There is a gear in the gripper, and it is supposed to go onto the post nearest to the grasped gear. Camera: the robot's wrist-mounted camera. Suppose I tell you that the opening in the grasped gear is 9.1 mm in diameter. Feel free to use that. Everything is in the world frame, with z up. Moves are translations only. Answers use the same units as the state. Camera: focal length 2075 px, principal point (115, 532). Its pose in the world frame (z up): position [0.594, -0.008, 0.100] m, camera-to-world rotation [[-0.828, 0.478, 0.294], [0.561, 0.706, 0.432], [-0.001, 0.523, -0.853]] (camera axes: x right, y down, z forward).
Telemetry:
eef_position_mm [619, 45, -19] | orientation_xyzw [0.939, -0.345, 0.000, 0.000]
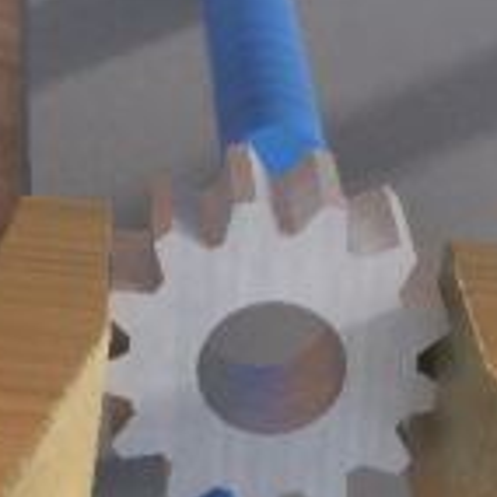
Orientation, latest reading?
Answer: [0.939, -0.345, 0.000, 0.000]

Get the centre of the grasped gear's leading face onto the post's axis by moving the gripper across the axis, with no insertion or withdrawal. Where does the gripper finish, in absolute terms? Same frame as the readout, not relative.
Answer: [615, 42, -19]
